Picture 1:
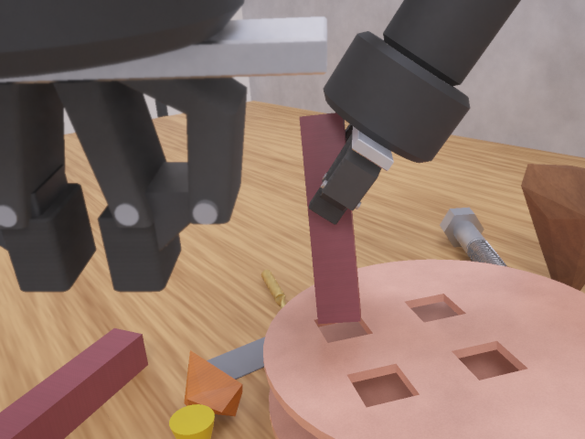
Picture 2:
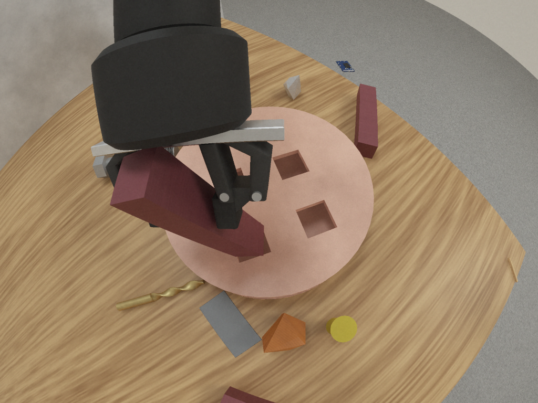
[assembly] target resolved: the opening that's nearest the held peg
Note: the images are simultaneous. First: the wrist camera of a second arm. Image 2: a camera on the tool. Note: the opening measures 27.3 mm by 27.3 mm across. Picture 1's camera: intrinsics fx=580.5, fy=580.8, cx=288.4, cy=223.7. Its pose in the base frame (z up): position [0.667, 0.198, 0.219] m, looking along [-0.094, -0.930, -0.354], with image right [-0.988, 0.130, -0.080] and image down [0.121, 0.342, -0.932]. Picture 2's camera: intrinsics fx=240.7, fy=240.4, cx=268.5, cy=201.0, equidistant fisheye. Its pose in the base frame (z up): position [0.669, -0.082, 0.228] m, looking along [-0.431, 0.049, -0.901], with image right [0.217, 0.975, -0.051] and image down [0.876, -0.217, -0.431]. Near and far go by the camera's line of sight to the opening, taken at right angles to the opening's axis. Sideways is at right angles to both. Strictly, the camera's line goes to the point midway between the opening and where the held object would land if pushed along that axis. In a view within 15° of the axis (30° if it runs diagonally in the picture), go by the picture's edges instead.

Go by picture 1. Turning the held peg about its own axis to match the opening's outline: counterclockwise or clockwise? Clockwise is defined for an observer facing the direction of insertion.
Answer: Counterclockwise
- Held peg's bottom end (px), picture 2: (249, 241)
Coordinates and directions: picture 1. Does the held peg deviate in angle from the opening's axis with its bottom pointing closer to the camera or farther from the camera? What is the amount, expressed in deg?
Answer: Closer, 18 degrees
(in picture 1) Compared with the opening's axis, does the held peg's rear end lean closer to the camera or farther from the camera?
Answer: Farther
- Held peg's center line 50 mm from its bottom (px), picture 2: (215, 223)
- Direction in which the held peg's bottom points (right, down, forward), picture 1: [0.09, 0.99, 0.05]
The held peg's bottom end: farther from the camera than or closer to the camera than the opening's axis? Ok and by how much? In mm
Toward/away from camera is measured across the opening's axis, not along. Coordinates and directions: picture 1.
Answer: 0 mm
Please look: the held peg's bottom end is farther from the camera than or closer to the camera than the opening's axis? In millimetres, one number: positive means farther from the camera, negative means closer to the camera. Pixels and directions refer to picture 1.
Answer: 0
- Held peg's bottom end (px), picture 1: (340, 318)
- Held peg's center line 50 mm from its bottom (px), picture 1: (332, 233)
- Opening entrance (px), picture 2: (250, 242)
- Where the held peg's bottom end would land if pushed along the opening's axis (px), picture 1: (340, 326)
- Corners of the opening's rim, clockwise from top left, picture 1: (313, 319), (356, 311), (373, 333), (327, 343)
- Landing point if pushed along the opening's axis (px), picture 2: (250, 243)
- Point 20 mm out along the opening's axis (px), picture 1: (341, 296)
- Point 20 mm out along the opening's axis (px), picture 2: (246, 234)
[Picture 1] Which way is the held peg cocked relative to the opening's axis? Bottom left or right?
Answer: Right
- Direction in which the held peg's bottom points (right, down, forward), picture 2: [0.35, 0.37, 0.86]
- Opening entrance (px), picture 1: (342, 326)
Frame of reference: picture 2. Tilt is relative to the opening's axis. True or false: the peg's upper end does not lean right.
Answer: true
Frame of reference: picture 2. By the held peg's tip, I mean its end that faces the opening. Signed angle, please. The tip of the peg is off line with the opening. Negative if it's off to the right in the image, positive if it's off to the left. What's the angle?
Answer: -17°
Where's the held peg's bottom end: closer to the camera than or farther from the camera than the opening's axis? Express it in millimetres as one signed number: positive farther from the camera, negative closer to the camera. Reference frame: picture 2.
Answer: -1
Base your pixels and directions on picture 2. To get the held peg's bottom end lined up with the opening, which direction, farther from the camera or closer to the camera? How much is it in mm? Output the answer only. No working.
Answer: Farther, 1 mm
